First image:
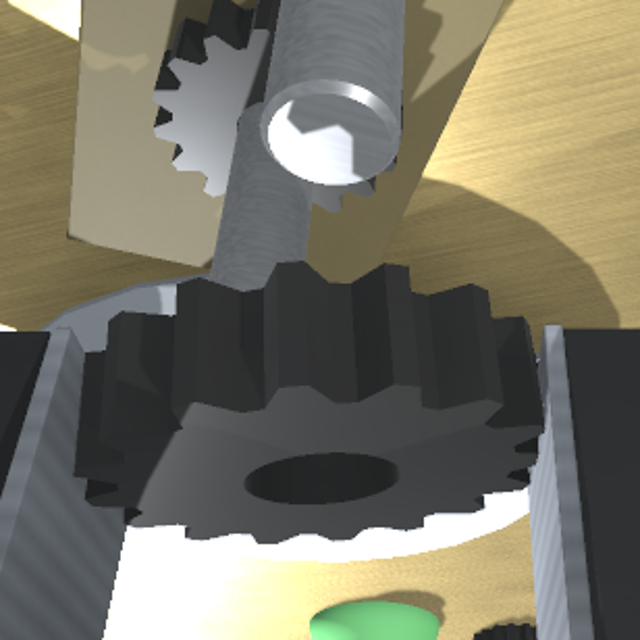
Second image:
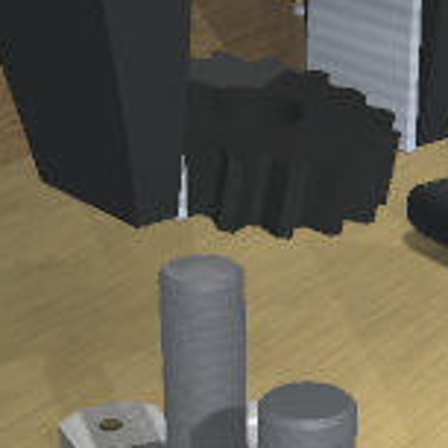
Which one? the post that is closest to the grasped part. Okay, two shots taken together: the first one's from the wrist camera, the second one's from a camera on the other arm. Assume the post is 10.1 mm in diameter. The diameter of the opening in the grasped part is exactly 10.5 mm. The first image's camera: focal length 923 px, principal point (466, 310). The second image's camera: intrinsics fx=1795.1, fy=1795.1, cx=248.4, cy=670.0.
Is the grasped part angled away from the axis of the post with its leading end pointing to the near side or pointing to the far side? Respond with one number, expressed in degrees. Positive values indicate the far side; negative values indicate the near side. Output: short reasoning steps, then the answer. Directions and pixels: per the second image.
If it were straight, the grasped part would be seen about 71° from end-on
It's seen about 68° from end-on
Its tail end leans 71 - 68 = 3° to the near side, so its leading end points to the far side
Answer: +3
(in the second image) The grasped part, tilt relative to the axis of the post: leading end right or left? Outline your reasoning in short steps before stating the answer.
Leading end at (245, 174)
10 mm back along its center line: (259, 84)
If it were straight, that would be at (244, 81)
The difference has a component of 15.7 px right
At about 9.49 px/mm, that's 15.7 / 9.49 = 1.7 mm
Its tail end leans asin(1.7 / 10) = 10° that way, so its leading end points left
Answer: Left
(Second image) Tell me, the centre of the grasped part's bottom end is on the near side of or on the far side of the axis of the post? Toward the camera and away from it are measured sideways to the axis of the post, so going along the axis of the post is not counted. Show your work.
The second image: leading end at (245, 174), post at (201, 268)
The first image: leading end at (319, 376), post at (330, 141)
Let g be the gap along the axis, d the offset away from the second image's camera, and s the offset to the right in the second image
s ≈ 5.2 mm
In the second image it looks 9.9 mm out along the axis: 0.93 g + 0.38 d = 9.9
In the first image it looks 16.5 mm out along the axis: 0.68 g - 0.65 d + 0.33 s = 16.5
Solving: g = 14.0 mm, d = -8.1 mm
Answer: Near side
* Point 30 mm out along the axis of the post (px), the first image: (290, 534)
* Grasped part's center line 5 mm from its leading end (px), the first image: (322, 442)
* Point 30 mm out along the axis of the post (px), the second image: (193, 2)
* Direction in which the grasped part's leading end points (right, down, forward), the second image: [-0.15, 0.78, 0.61]
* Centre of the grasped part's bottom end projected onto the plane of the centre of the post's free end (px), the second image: (247, 295)
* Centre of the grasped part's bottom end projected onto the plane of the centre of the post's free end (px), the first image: (332, 230)
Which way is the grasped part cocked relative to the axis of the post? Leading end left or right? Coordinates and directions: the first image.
Left
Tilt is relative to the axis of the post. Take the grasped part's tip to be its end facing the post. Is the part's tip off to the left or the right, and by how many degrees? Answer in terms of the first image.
The left, 7°
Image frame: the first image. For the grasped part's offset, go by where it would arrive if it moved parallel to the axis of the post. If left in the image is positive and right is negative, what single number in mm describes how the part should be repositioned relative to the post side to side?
+0.8 mm
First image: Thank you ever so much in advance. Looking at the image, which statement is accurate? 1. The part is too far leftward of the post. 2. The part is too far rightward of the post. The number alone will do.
2
